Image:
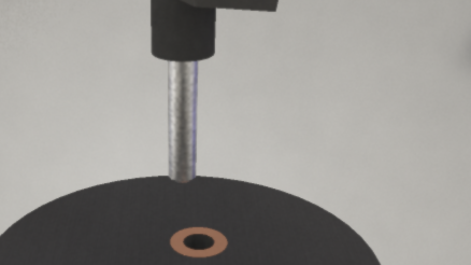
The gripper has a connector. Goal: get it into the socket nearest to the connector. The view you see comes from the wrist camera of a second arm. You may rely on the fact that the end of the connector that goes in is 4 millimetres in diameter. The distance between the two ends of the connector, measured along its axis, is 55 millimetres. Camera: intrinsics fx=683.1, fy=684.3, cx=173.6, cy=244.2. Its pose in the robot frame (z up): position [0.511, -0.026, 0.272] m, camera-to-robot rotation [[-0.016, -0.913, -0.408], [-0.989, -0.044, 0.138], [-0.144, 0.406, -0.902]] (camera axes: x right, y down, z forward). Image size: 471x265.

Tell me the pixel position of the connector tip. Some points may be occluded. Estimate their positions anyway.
[182, 178]
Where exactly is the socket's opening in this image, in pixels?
[198, 241]
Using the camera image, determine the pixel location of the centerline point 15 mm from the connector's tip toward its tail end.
[182, 75]
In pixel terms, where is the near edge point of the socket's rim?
[198, 250]
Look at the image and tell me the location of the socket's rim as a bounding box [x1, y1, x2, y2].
[183, 233, 214, 250]
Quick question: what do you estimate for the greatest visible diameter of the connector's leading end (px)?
19
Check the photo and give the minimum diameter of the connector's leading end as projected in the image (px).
9
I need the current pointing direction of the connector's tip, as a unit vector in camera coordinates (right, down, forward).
[0.00, 0.85, 0.53]
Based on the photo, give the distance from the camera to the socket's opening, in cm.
10.3 cm
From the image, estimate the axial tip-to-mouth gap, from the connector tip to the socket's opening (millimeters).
11
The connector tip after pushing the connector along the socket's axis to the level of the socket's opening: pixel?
[181, 241]
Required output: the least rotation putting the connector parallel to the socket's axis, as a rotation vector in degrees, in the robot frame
[0, 0, 0]
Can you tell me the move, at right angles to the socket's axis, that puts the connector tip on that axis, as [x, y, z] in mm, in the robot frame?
[-0.1, -2.6, -0.2]
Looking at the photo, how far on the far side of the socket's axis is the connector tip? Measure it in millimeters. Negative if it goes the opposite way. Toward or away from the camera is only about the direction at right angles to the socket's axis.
0
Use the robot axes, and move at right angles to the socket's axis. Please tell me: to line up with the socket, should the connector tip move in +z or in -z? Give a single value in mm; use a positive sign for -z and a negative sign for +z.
0
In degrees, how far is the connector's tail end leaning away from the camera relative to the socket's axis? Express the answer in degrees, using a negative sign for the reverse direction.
0
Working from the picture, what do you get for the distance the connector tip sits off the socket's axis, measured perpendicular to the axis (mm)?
3
